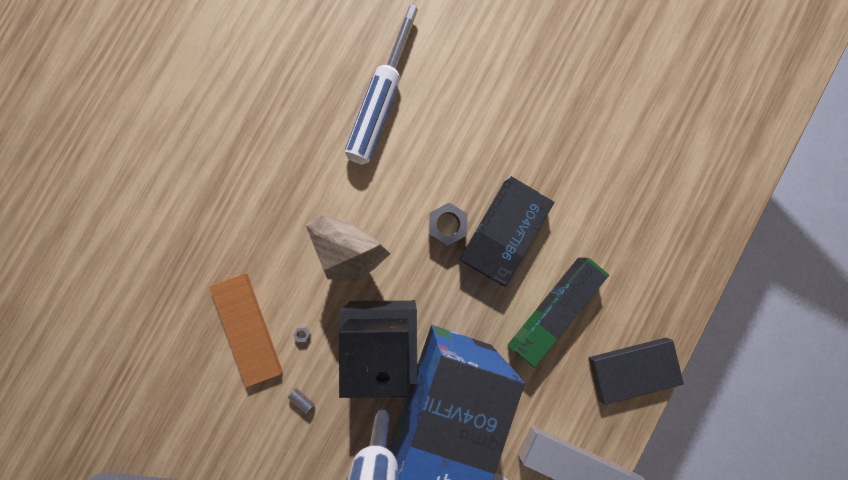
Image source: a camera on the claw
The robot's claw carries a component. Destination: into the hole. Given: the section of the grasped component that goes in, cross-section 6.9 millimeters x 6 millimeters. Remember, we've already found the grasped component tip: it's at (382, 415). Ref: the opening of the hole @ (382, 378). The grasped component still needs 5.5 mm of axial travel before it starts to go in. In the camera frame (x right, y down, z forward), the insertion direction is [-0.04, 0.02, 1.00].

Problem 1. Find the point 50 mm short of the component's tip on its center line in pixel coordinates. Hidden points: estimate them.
(374, 469)
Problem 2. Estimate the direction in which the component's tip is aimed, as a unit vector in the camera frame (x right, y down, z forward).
[-0.04, 0.02, 1.00]
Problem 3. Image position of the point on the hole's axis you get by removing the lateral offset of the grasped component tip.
(382, 381)
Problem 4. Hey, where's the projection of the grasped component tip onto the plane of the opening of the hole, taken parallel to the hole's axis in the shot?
(382, 411)
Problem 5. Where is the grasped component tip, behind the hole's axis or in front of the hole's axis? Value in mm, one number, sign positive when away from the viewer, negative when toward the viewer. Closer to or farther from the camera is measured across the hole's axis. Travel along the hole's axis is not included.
+16.7
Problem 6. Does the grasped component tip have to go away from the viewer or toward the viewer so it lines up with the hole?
toward
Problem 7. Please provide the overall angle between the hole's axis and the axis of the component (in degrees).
0.0°
